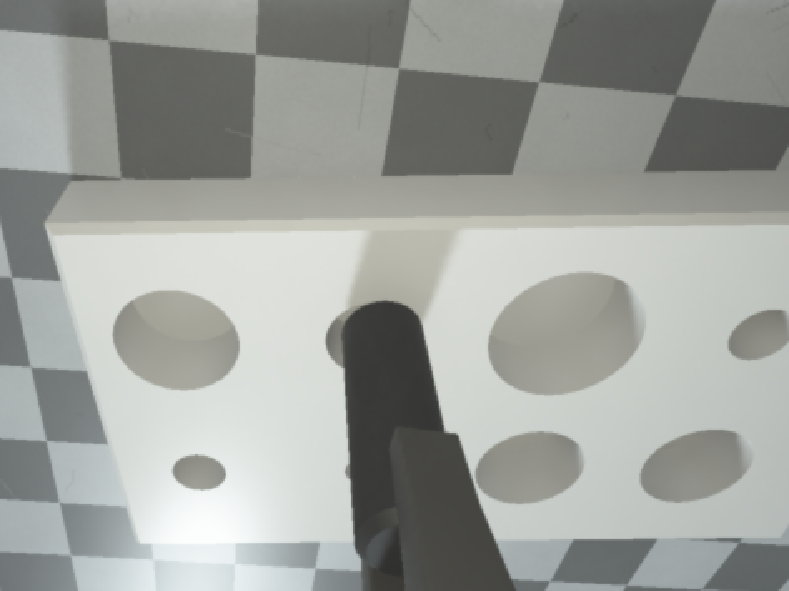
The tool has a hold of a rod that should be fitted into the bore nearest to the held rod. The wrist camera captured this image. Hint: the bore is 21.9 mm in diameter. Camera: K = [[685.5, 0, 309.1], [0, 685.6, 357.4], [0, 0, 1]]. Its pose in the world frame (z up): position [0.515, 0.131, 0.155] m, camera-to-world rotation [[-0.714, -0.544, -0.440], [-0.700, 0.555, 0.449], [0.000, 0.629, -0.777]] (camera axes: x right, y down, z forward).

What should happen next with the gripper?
Shift the rod 2.9 mm left and 3.8 mm away from the camera. Then guide it straight in.

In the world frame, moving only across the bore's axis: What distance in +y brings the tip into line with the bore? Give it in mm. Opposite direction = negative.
+4.6

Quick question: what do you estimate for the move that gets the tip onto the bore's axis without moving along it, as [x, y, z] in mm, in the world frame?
[-1.3, 4.6, 0.0]

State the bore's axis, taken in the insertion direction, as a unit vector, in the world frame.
[0.00, 0.00, -1.00]

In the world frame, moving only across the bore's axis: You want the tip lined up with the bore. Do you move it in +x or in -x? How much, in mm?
-x, 1.3 mm
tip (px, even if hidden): x=381, y=329
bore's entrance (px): x=370, y=340
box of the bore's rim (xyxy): [325, 303, 415, 374]
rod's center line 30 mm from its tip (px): x=393, y=417
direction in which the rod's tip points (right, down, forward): [0.00, -0.63, 0.78]
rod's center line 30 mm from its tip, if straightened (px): x=393, y=417
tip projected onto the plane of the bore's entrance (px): x=381, y=326
